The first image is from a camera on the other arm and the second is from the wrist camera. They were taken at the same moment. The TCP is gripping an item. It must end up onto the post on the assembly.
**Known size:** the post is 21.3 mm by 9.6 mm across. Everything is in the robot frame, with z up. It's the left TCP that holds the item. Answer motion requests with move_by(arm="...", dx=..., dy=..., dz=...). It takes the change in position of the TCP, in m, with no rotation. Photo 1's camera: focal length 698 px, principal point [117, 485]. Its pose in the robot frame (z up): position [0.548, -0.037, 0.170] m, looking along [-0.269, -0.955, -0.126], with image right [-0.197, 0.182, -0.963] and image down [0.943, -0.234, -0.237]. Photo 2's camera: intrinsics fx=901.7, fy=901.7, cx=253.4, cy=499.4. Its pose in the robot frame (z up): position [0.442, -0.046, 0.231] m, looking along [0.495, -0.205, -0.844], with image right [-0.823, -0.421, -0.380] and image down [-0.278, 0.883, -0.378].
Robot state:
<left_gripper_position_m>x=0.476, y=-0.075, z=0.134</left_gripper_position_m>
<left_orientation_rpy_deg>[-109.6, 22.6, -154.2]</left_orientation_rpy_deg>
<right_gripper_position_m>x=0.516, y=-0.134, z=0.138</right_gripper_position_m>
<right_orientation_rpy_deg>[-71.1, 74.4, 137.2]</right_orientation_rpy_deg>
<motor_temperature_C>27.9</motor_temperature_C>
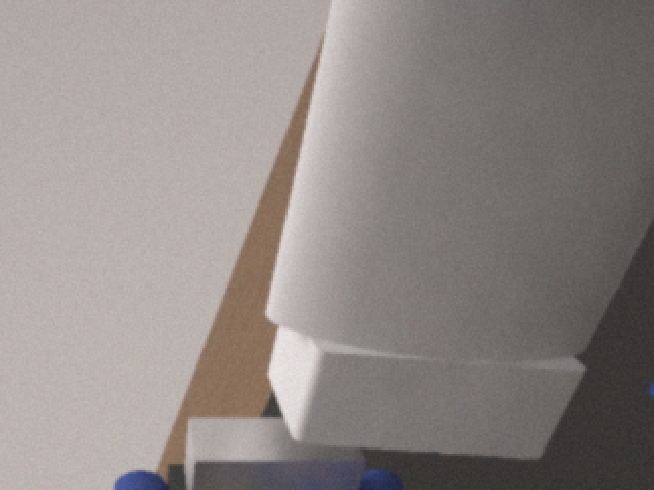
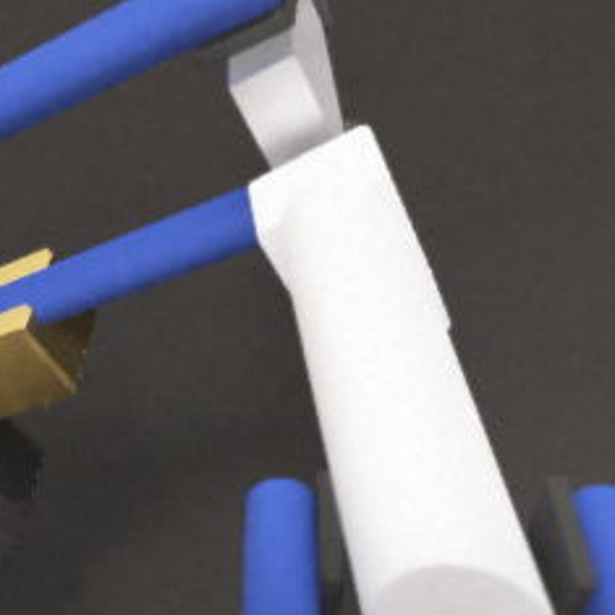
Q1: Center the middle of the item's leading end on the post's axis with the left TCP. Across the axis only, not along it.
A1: move_by(arm="left", dx=0.004, dy=-0.002, dz=0.015)
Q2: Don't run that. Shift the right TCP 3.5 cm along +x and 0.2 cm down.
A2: move_by(arm="right", dx=0.035, dy=0.000, dz=-0.002)
